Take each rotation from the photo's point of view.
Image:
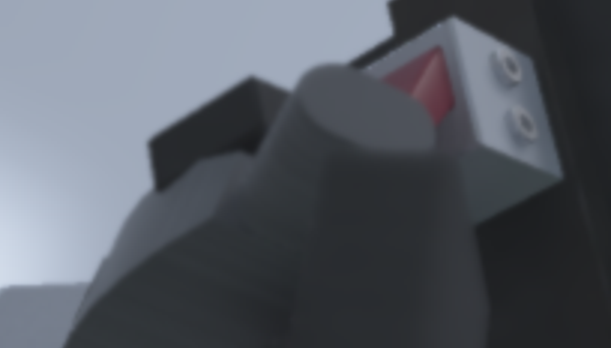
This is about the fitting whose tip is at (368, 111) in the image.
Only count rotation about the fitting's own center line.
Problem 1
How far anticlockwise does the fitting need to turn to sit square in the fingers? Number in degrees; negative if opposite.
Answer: 29
